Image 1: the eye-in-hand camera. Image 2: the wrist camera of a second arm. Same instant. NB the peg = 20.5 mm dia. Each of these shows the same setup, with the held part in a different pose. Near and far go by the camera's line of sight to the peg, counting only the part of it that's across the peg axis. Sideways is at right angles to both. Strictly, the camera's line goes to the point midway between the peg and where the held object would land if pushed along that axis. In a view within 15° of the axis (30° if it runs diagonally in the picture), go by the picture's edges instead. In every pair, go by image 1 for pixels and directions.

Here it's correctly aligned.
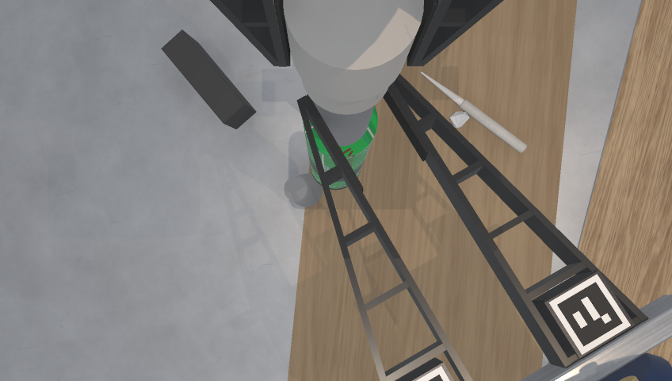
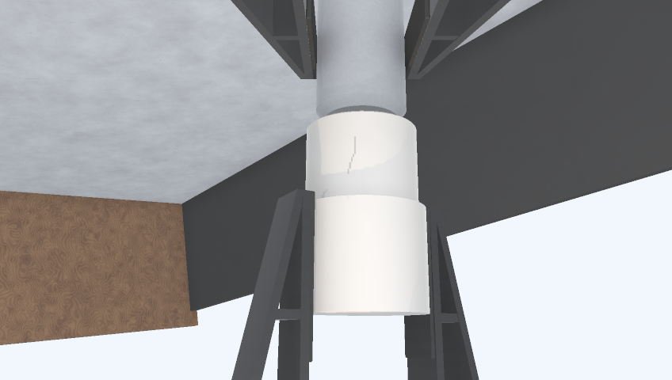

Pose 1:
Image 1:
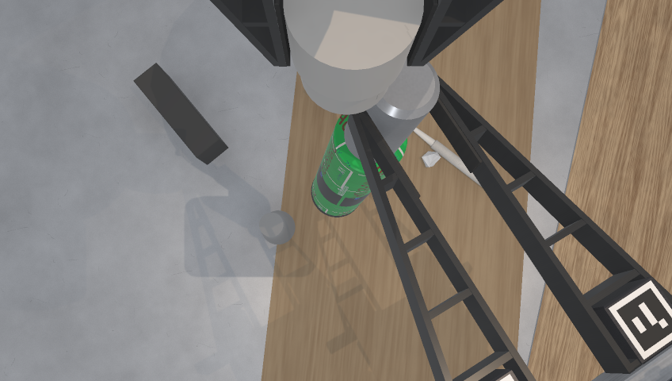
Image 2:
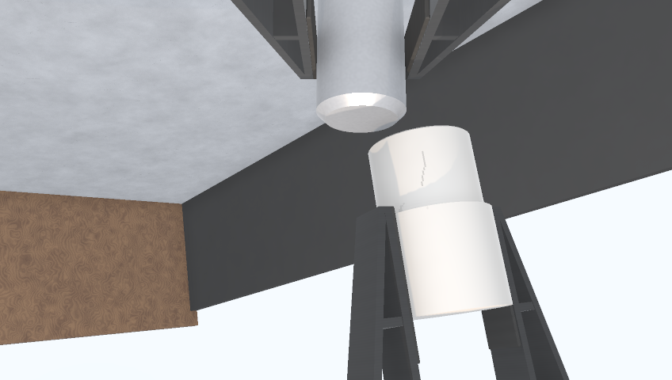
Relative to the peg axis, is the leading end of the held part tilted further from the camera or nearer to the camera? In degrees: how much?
Further, 7°

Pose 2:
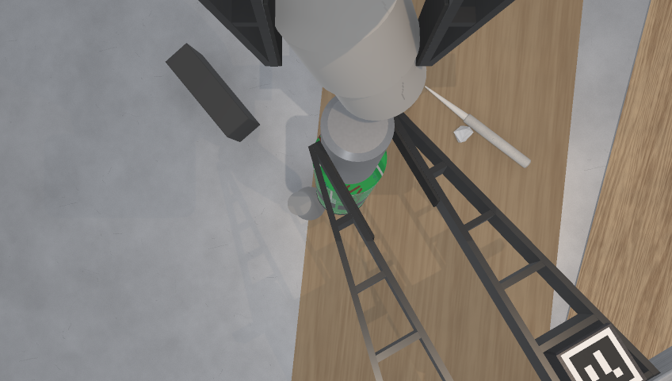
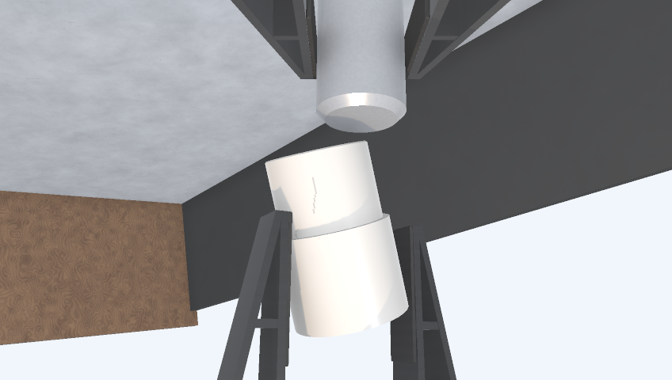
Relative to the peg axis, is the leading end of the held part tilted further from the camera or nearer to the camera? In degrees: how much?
Nearer, 3°

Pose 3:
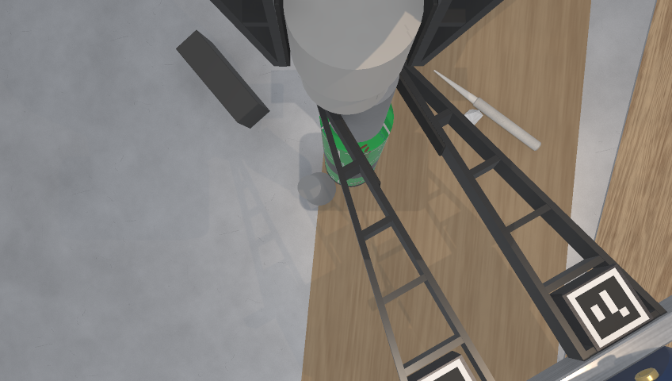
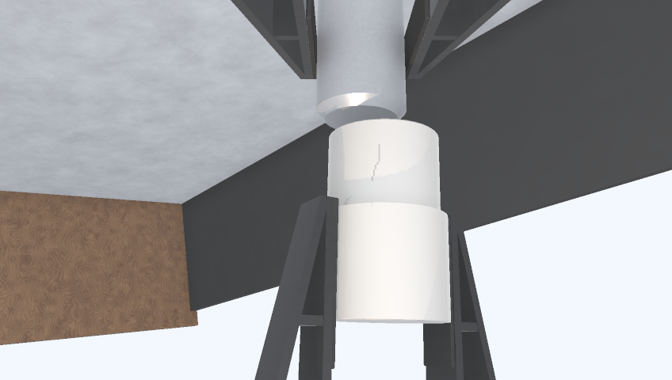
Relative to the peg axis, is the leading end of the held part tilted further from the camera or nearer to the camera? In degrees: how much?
0°
